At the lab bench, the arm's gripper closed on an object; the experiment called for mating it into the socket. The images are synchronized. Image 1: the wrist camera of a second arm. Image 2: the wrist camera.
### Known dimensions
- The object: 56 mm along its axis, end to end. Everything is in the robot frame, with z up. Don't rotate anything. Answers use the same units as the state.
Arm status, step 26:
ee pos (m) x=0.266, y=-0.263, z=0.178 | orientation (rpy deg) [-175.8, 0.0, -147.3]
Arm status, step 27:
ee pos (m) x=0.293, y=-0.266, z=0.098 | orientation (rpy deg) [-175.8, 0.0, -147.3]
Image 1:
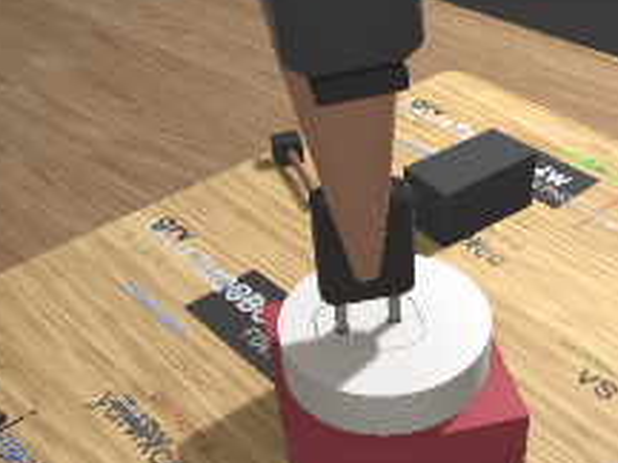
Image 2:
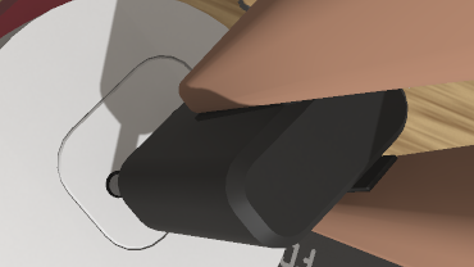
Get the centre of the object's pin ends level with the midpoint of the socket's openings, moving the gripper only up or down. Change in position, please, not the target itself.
x=0.000, y=0.000, z=0.000
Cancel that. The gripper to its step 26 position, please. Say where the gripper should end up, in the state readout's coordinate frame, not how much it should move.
x=0.266, y=-0.263, z=0.178
